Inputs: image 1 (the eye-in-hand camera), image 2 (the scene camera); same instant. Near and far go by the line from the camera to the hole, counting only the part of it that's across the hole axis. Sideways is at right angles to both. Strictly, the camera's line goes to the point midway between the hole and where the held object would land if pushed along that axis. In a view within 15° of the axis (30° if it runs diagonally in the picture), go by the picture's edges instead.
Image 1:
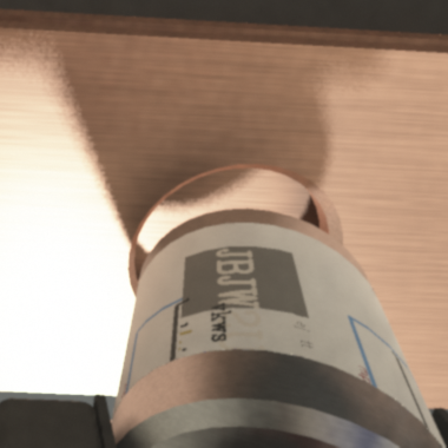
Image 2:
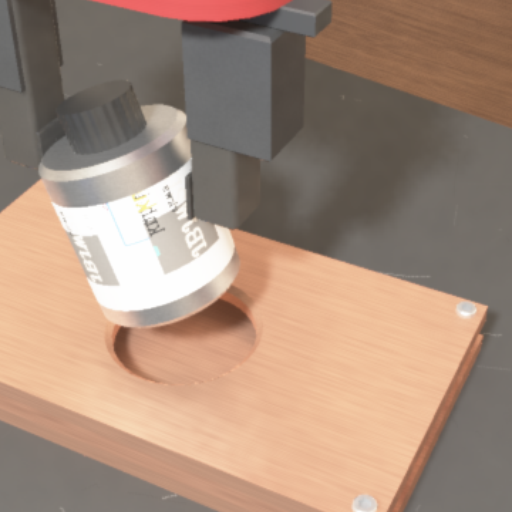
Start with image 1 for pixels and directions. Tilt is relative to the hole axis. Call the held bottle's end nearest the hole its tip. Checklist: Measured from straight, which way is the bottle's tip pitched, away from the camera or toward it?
The tip is pitched 13° away from the camera.

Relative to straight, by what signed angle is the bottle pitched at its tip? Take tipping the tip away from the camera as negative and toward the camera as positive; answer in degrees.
-13°

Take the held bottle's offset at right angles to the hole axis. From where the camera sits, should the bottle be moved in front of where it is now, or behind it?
behind

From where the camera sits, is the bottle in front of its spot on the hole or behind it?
in front

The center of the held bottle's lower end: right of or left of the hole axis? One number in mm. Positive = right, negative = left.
-2.1

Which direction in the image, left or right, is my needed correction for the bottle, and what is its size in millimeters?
Right, 2.1 mm
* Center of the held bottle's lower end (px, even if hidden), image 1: (248, 300)
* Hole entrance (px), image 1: (234, 259)
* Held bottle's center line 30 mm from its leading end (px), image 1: (261, 417)
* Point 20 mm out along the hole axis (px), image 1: (274, 322)
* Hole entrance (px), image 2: (184, 327)
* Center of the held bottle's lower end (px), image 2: (173, 288)
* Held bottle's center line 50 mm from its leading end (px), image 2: (111, 141)
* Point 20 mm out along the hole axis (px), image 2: (179, 278)
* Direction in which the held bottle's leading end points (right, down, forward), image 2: [0.29, 0.84, 0.45]
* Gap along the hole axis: 14.4 mm
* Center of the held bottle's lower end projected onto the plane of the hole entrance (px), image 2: (176, 323)
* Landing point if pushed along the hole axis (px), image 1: (222, 257)
